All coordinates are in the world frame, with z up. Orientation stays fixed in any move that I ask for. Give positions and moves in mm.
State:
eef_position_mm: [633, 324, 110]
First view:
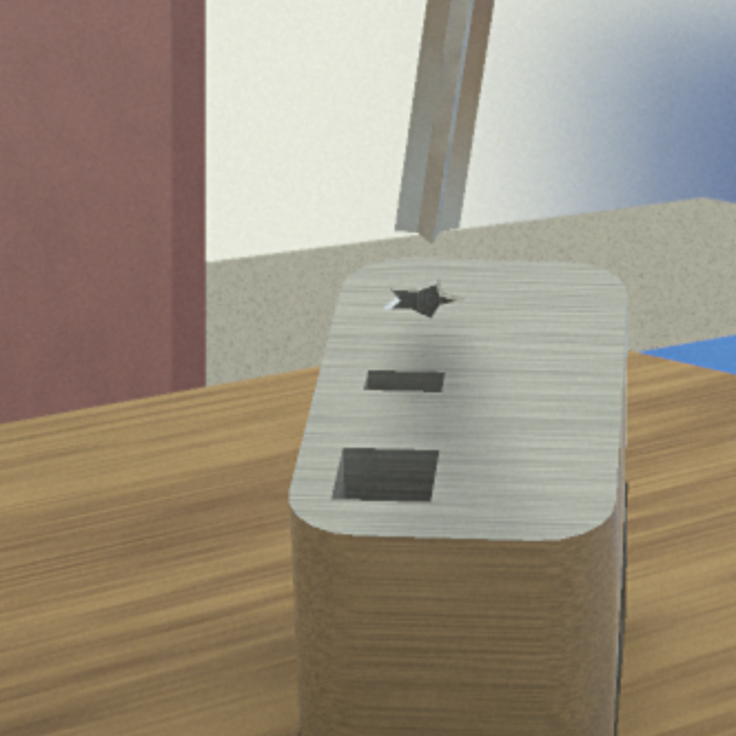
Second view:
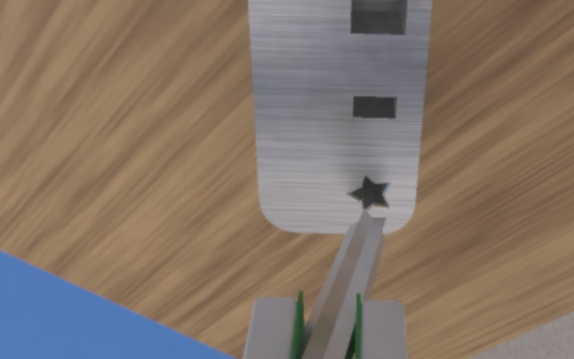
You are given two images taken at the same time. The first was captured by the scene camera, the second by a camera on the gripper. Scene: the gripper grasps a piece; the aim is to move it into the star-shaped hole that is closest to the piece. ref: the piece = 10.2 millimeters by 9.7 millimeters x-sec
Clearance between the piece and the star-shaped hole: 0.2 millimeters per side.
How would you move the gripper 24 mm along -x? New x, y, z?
[609, 324, 110]
